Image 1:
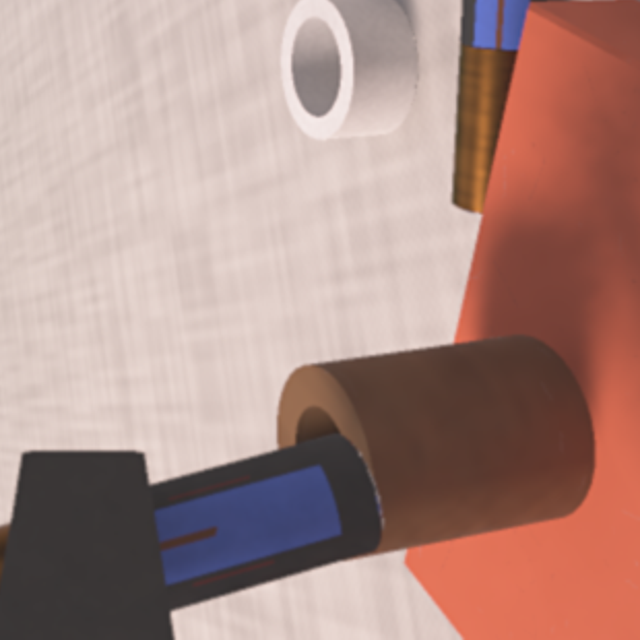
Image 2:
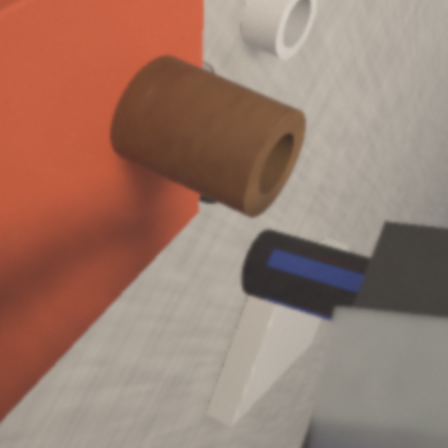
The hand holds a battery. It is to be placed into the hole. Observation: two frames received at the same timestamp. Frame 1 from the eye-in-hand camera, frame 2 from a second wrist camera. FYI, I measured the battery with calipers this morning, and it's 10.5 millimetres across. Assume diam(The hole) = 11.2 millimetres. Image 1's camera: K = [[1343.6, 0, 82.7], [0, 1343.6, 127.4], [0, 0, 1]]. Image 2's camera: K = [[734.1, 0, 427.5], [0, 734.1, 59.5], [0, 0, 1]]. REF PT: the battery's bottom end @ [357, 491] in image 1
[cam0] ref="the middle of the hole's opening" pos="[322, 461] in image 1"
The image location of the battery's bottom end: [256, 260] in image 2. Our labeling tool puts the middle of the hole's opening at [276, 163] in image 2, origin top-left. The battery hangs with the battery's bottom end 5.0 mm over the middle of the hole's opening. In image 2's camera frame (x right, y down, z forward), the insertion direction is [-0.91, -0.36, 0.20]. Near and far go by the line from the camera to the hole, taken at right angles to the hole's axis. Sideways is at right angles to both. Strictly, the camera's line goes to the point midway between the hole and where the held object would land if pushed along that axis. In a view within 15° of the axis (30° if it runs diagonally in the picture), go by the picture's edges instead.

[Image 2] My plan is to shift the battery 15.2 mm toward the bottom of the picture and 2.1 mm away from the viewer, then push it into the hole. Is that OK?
No. That move goes the wrong way. Tilt the battery's rear end 8° toward the bottom of the picture and 6° away from the viewer, pivoting on its tip. Move the battery 15.2 mm toward the top of the picture and 2.1 mm away from the viewer. Then slide it straight in.

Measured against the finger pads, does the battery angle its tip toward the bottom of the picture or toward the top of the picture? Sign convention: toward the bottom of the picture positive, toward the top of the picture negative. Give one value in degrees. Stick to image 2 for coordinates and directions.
0
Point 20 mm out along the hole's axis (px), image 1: [137, 493]
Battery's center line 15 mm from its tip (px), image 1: [198, 536]
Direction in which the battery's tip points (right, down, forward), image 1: [0.96, -0.20, 0.22]
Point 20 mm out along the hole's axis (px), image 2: [384, 211]
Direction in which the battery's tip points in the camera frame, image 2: [-0.95, -0.20, 0.25]
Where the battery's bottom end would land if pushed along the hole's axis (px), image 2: [229, 248]
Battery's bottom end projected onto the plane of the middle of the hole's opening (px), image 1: [405, 482]
